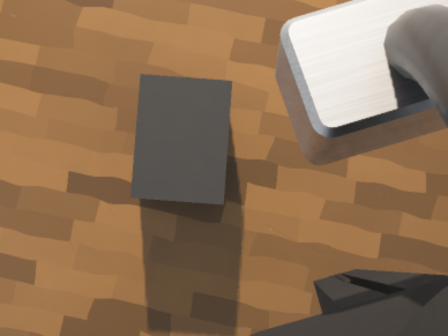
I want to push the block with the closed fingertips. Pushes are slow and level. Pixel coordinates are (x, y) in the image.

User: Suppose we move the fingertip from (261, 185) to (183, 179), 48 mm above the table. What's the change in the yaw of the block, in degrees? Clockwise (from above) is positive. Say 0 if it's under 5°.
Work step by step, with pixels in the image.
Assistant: In the image, it goes mostly left.
The center of mass is at (182, 142).
The push's line passes below the center of mass.
Pushing left, below the center of mass, turns it clockwise.
Answer: 35
